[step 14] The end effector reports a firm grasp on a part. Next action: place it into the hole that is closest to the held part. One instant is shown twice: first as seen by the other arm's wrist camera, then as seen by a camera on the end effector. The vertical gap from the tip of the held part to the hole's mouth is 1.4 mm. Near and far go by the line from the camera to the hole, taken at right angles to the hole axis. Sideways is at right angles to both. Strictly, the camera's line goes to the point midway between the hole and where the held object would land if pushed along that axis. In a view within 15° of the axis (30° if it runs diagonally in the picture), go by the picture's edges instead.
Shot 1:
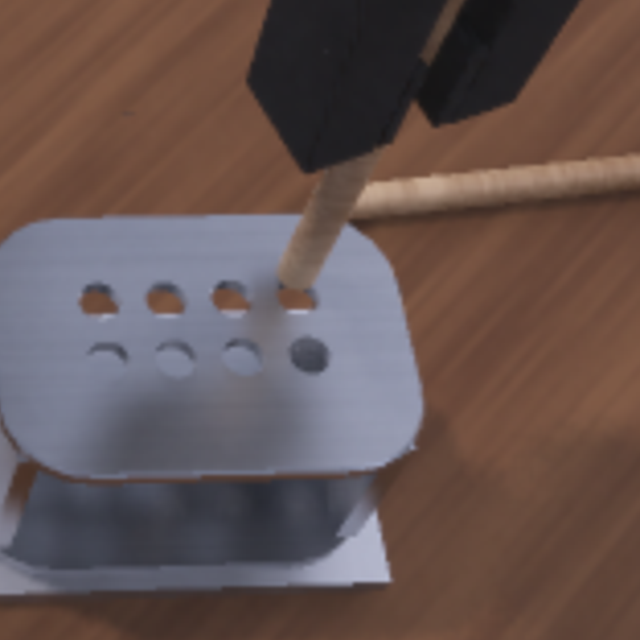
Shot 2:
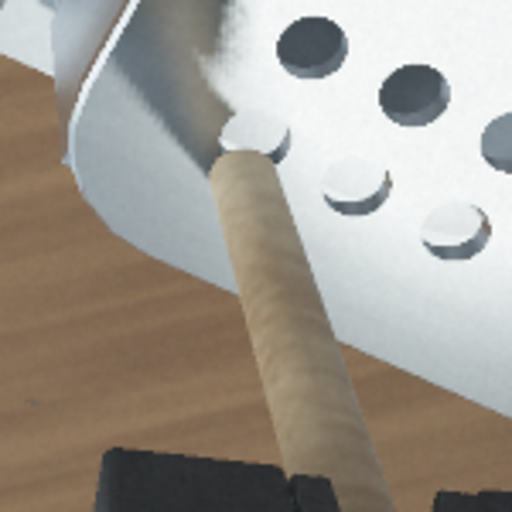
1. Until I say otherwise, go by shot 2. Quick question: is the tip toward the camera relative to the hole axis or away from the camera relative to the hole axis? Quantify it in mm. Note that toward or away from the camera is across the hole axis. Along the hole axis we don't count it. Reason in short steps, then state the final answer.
Shot 2: tip at (243, 178), hole at (256, 140)
Shot 1: tip at (296, 273), hole at (298, 296)
Let g be the gap along the axis, d the offset away from shot 2's camera, and s the offset to the right in shot 2
s ≈ -1.8 mm
In shot 2 it looks 2.4 mm out along the axis: 0.52 g + 0.85 d + 0.01 s = 2.4
In shot 1 it looks -1.6 mm across the axis (right is positive): -0.98 d - 0.22 s = -1.6
Solving: g = 1.3 mm, d = 2.0 mm
Answer: Away, 2.0 mm

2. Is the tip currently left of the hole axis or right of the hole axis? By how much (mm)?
Left, 1.8 mm
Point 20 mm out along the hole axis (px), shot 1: (343, 209)
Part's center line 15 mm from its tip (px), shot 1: (329, 208)
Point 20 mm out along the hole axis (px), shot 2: (311, 303)
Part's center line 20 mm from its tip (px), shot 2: (296, 351)
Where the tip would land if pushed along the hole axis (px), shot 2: (240, 168)
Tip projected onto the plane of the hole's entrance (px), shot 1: (293, 279)
